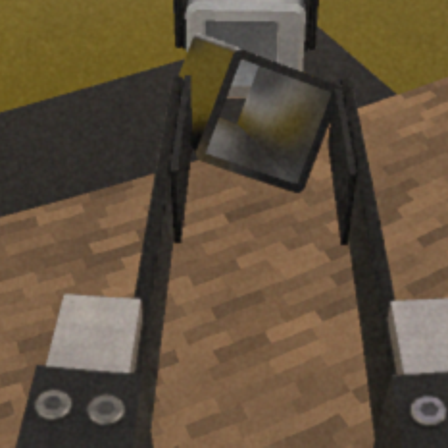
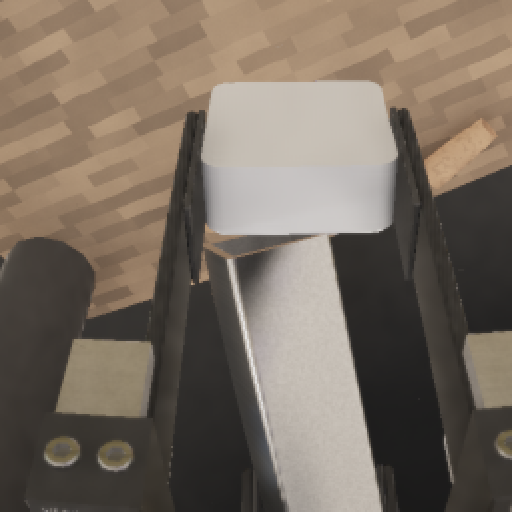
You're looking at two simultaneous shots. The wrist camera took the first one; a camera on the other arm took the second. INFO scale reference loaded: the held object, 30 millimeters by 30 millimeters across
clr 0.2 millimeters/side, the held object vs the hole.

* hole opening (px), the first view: [240, 54]
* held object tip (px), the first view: [218, 82]
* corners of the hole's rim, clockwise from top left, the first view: [202, 20], [279, 21], [277, 86], [203, 85]
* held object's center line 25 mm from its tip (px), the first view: [227, 89]
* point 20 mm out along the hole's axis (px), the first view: [240, 81]
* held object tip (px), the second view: [263, 239]
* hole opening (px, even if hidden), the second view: [292, 190]
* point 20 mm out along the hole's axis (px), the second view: [292, 247]
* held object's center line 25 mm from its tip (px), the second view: [280, 321]
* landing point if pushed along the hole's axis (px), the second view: [261, 187]
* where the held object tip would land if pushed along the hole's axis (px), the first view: [220, 57]
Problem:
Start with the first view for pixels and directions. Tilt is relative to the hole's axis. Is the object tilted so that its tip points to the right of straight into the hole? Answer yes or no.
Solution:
no
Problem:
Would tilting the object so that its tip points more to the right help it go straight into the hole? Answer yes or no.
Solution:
yes
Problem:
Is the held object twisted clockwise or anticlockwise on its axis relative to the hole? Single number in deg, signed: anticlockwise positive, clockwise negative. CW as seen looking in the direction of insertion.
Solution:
-22
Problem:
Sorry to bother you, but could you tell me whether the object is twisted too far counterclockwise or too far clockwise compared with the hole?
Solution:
Clockwise
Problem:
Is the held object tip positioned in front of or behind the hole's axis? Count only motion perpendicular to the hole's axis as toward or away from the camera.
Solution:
behind
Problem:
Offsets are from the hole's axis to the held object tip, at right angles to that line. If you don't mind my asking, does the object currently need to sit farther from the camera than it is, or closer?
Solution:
closer
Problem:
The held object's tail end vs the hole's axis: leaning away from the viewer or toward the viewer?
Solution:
toward
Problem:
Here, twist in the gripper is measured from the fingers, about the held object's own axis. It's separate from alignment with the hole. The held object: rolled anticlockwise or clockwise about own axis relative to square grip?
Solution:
clockwise
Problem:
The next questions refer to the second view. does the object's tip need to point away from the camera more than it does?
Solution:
no
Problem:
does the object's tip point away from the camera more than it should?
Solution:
yes
